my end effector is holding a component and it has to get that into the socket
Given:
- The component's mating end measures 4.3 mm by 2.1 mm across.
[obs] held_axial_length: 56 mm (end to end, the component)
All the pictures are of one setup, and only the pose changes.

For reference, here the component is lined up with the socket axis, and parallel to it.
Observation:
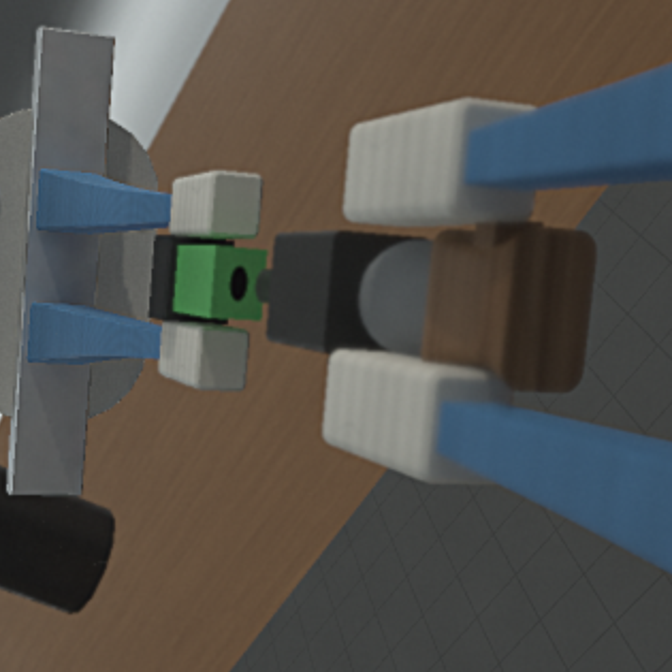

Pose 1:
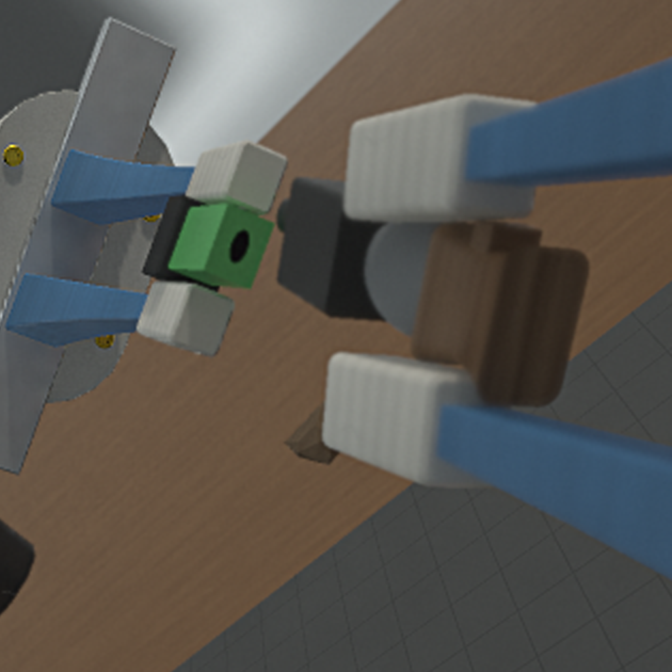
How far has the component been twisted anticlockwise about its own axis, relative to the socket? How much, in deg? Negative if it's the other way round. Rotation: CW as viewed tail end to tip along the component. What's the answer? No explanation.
17
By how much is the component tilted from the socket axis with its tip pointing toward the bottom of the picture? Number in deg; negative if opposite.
-10
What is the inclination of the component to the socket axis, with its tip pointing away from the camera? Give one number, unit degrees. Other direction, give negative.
4
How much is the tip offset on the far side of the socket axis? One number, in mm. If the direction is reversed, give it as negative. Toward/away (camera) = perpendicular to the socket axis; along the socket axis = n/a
1.6
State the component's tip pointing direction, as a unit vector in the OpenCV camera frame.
[-0.18, -0.29, 0.94]

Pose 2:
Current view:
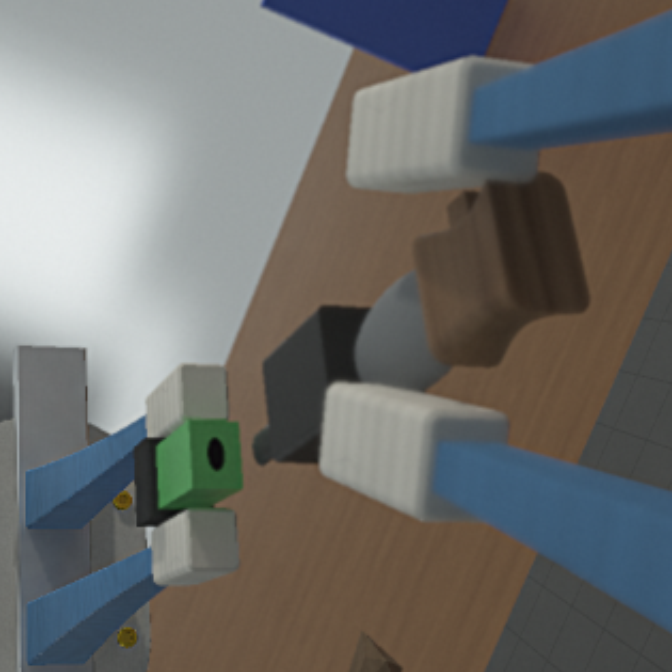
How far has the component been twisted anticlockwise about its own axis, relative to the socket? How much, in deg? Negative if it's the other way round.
0
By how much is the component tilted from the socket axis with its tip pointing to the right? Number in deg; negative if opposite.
-1
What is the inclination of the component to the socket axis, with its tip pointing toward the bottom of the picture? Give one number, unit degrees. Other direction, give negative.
4
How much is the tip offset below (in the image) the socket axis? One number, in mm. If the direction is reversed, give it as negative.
2.8
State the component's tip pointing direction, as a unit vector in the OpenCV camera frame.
[-0.25, 0.36, 0.90]

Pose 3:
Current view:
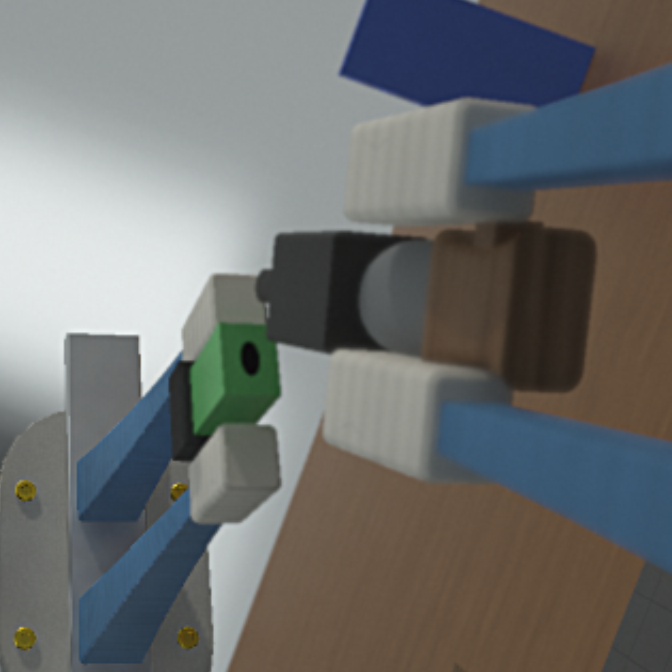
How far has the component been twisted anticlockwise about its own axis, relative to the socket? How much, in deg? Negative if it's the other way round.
0
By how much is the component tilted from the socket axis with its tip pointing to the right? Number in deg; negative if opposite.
-6
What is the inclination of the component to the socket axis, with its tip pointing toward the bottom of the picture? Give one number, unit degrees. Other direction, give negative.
-27
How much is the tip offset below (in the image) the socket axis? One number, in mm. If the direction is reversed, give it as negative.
-8.9
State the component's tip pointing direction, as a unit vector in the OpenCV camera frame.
[-0.25, -0.11, 0.96]

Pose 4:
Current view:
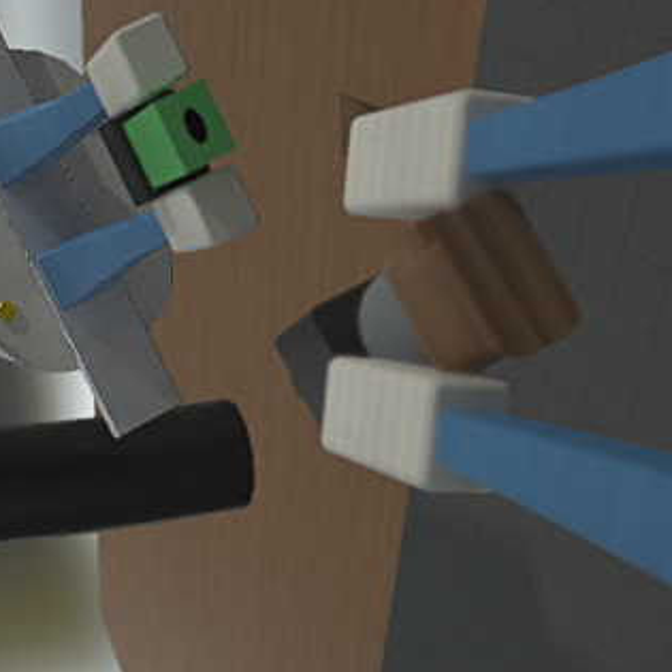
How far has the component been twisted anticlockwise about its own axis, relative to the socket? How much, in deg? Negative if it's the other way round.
-1
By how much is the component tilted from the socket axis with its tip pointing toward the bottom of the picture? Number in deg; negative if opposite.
14
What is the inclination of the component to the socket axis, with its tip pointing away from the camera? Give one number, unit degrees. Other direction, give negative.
5
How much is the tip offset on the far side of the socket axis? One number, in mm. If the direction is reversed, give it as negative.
8.6
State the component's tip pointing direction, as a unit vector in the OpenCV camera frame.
[-0.10, 0.17, 0.98]

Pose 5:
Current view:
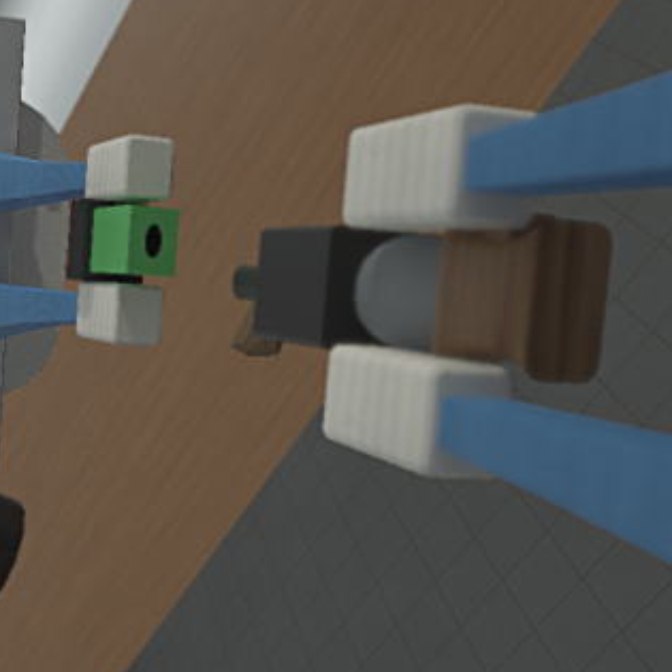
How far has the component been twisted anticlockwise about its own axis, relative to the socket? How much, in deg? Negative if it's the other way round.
0
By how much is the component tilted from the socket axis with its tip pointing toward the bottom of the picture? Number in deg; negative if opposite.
0
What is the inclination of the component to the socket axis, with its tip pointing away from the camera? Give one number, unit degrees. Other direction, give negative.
0
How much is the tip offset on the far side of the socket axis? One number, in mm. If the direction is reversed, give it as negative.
4.0
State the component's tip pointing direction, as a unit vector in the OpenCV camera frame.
[-0.33, -0.10, 0.94]

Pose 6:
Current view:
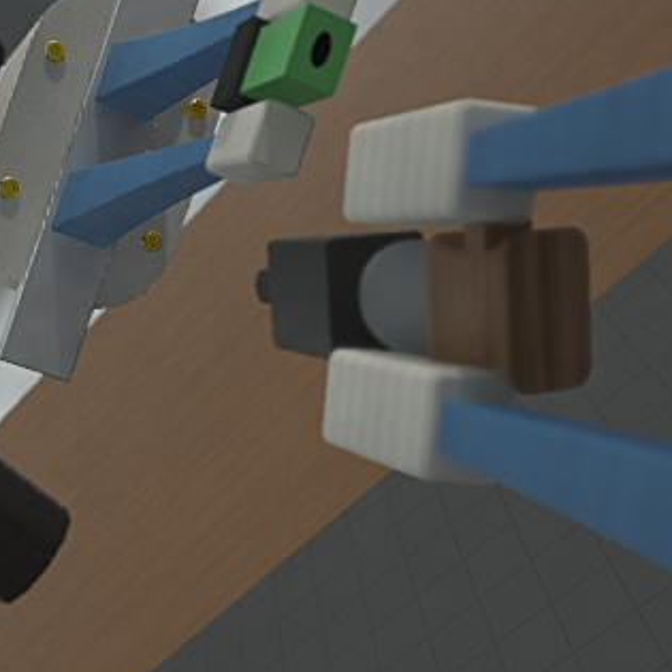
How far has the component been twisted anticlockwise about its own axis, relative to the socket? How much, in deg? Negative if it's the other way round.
24
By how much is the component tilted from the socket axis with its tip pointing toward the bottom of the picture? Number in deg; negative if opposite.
-1
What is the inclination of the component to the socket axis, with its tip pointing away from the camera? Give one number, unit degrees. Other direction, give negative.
-1
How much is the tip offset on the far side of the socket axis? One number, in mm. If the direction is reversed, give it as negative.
-14.3
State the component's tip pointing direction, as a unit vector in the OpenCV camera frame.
[-0.25, -0.11, 0.96]

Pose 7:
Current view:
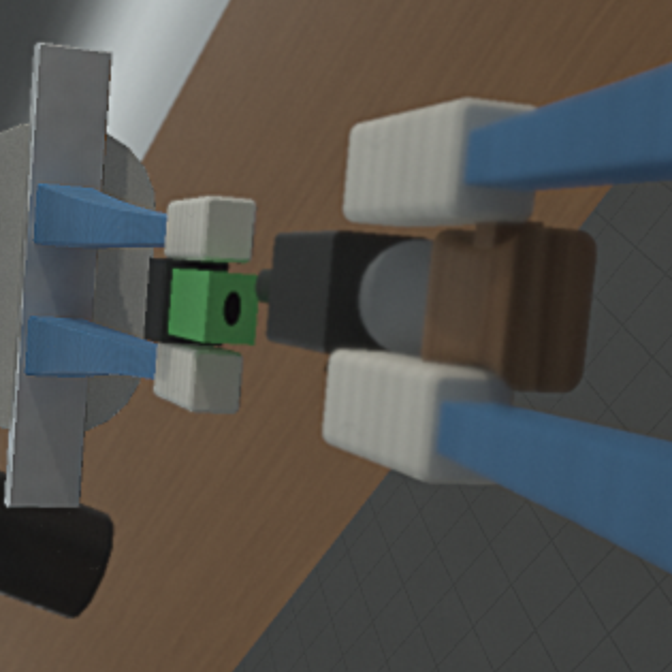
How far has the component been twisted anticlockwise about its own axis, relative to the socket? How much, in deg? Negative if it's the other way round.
0
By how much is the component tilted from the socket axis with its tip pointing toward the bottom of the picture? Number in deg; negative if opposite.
0
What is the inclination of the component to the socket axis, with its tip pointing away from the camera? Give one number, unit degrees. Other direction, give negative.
0
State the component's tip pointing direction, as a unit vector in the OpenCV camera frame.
[-0.25, -0.11, 0.96]
